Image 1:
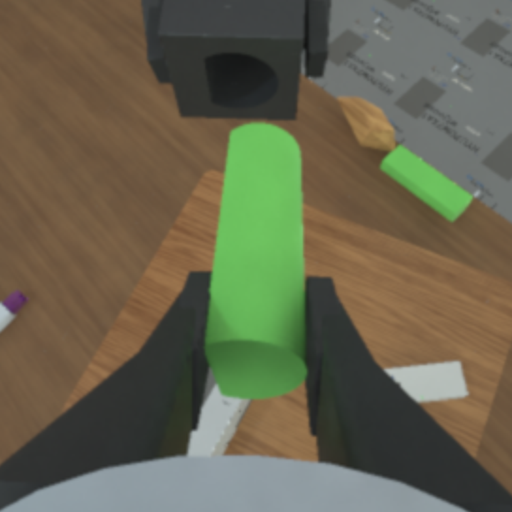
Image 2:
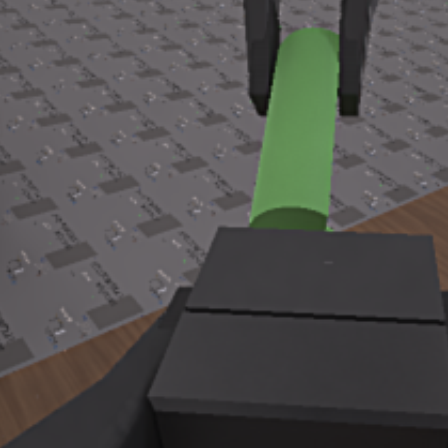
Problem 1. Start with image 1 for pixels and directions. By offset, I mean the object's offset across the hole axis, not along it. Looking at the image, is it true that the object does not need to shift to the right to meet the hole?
Yes
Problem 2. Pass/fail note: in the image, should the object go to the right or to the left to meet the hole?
To the left
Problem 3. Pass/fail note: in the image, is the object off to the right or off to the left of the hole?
Off to the right
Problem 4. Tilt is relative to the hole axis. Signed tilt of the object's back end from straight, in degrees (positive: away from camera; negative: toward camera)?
-21°
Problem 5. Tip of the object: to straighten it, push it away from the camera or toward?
Toward
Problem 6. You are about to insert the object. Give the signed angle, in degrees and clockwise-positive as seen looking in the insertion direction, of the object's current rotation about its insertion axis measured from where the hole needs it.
-7°
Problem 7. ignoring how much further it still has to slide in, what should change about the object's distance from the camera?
make it farther
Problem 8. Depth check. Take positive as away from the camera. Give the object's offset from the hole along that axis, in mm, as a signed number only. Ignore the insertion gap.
-1.2
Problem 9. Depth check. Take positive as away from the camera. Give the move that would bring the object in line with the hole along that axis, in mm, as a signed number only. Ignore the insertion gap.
+1.2
